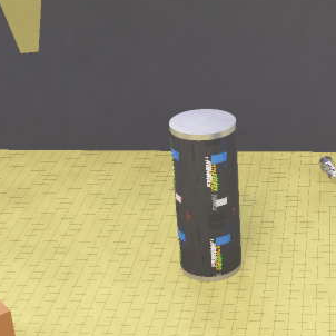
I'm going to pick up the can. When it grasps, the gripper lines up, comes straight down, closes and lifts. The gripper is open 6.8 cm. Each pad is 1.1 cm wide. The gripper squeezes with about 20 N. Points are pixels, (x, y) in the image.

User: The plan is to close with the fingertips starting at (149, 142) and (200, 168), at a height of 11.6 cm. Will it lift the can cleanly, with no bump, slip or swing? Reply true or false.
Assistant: false
